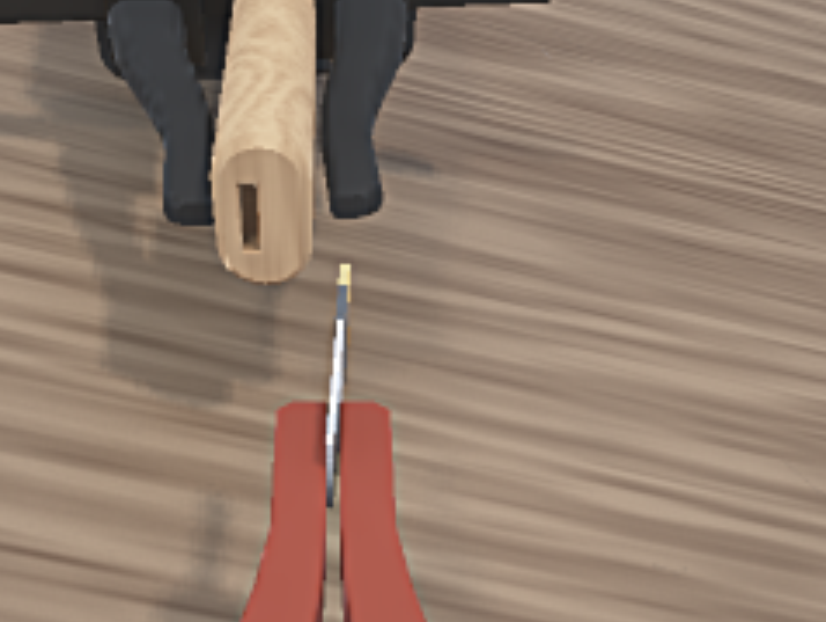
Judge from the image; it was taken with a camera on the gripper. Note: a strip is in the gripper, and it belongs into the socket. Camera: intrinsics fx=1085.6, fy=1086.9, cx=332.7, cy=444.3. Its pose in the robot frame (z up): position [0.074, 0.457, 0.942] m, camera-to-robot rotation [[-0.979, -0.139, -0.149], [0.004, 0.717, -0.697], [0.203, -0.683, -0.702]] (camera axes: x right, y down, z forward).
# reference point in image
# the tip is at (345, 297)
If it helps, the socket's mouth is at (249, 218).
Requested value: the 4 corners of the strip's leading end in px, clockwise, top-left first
(340, 263), (350, 264), (349, 328), (340, 328)
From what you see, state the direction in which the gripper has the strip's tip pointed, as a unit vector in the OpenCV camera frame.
[0.06, -0.73, 0.68]
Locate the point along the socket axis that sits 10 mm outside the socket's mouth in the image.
(245, 262)
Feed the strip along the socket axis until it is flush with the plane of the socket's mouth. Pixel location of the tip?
(343, 184)
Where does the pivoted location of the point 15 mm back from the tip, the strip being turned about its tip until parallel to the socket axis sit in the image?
(346, 382)
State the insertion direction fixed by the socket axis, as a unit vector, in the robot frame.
[0.00, -1.00, 0.02]
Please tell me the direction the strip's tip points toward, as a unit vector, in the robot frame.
[-0.06, -1.00, 0.03]
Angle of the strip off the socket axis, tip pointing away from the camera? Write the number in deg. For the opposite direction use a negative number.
0
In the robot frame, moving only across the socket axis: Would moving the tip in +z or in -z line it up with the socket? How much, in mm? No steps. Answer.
8.2 mm -z
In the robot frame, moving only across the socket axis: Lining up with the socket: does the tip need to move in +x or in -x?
+x
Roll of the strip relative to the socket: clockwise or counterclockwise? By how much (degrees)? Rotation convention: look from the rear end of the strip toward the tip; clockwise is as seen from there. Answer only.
0°
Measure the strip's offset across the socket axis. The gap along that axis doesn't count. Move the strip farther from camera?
Yes
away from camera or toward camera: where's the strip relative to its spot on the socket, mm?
toward camera, 6.4 mm
